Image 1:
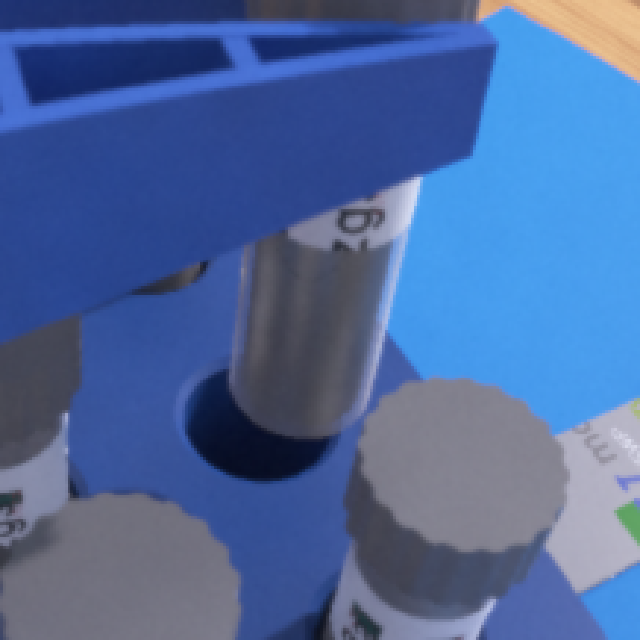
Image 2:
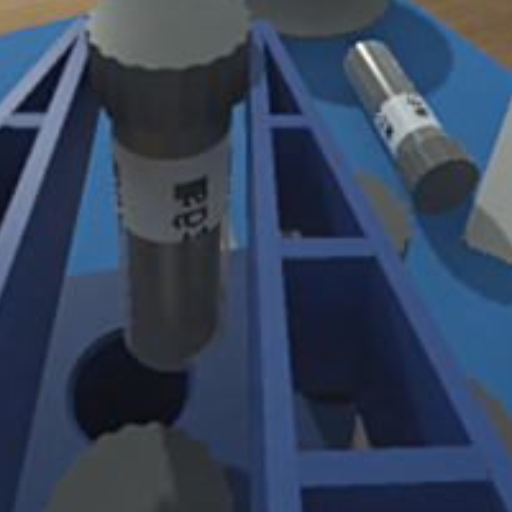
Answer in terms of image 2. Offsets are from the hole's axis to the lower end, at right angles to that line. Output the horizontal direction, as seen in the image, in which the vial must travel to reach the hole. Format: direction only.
left
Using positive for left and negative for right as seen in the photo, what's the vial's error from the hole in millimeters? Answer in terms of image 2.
-9.2 mm
